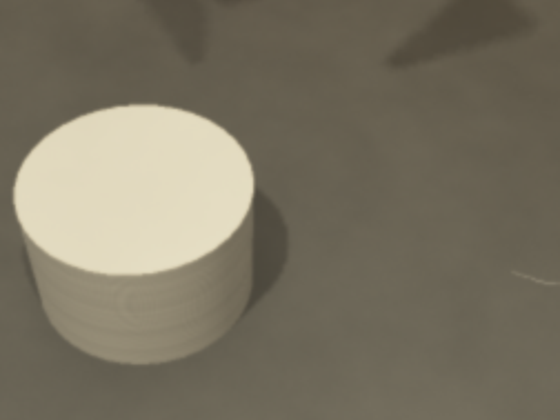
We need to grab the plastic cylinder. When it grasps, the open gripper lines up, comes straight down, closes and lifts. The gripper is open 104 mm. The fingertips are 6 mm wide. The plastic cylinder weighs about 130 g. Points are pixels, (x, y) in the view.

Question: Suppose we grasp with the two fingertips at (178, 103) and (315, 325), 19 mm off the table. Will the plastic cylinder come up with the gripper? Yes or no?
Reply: No
